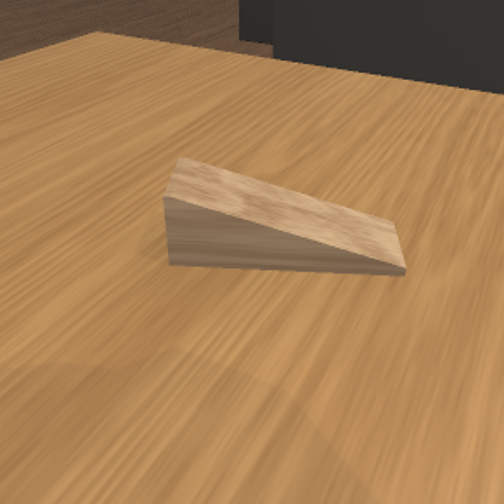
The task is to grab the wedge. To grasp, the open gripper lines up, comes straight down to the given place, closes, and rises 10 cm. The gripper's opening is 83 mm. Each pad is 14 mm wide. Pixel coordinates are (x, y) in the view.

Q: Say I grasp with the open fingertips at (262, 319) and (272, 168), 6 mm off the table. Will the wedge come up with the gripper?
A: Yes
